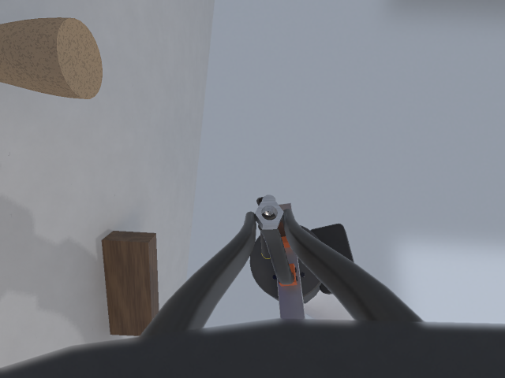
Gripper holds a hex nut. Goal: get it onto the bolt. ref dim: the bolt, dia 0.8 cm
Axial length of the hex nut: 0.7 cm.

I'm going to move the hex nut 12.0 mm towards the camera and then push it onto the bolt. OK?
Not yet. That move goes the wrong way. Swing the hex nut's rear end 4 degrees left and 3 degrees towards the camera, pivoting on its leading end. Shift the hex nut 12.0 mm away from the camera. Then push it straight on.
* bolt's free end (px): [268, 200]
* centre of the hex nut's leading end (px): [268, 218]
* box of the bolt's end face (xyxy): [262, 194, 275, 207]
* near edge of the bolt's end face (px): [268, 207]
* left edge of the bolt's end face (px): [262, 200]
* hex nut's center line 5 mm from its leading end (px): [269, 214]
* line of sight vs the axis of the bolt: 25 degrees
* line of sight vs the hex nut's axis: 24 degrees
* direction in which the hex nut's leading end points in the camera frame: [-0.03, 0.50, 0.87]
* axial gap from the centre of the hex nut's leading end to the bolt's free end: 4.1 mm
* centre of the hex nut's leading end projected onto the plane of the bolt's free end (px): [268, 221]
